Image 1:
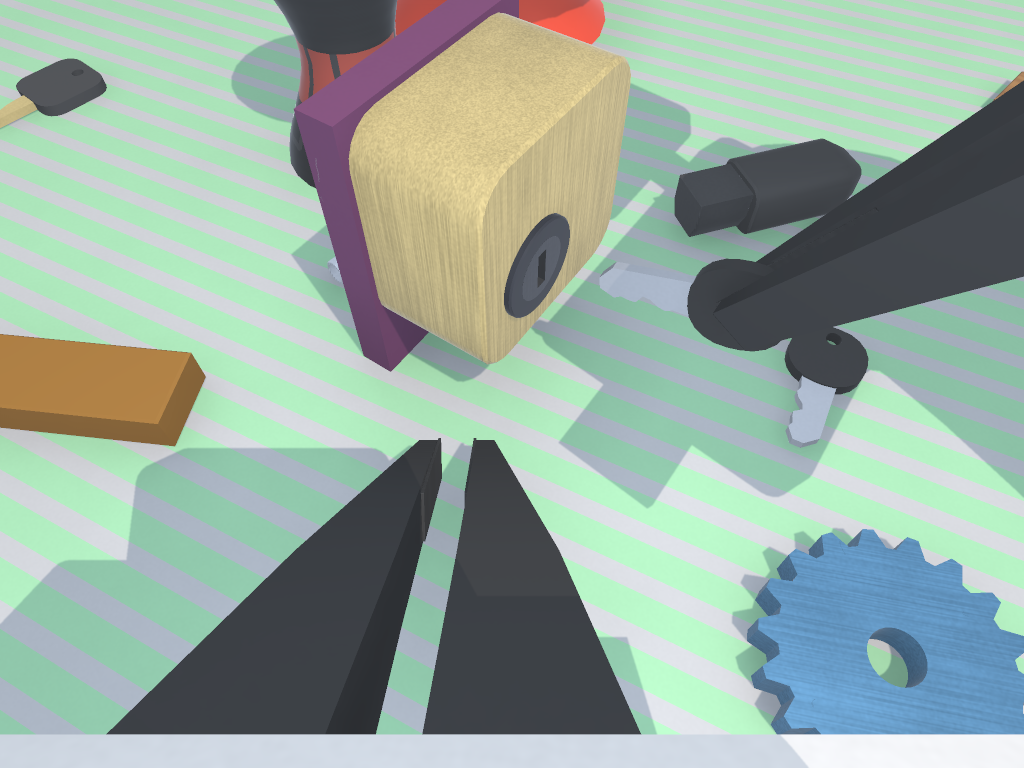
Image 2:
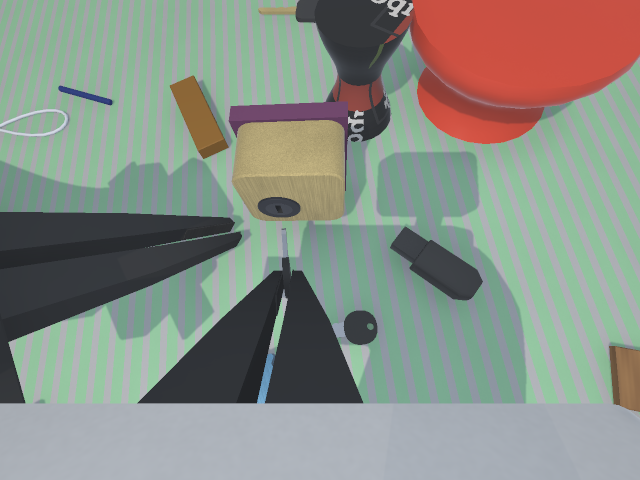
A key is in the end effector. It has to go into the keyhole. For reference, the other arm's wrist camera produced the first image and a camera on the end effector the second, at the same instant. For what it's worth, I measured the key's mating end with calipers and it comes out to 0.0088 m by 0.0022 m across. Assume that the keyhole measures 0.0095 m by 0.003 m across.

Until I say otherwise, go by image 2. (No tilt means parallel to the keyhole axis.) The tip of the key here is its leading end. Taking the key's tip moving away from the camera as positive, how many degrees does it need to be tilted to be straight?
-12.7°

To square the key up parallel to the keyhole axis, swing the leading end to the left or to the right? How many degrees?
right, 6.0 degrees

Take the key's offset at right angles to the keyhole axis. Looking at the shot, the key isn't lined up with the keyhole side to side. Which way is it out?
Right

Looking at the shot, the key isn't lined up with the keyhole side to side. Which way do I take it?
Left

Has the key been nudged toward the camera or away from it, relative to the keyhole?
Toward it

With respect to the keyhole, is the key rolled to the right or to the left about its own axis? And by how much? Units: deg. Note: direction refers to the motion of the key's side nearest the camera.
right, 4.6 degrees

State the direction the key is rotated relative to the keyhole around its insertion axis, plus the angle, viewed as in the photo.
clockwise, 4.6°
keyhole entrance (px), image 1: (541, 268)
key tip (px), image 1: (601, 279)
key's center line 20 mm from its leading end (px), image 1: (697, 298)
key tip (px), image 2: (283, 229)
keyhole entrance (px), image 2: (279, 209)
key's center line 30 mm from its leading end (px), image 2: (287, 281)
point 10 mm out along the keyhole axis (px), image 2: (278, 226)
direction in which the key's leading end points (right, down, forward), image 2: [-0.11, -0.85, 0.51]
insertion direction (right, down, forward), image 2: [0.02, -0.95, 0.32]
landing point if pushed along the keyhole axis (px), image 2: (285, 208)
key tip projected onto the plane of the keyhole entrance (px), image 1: (550, 255)
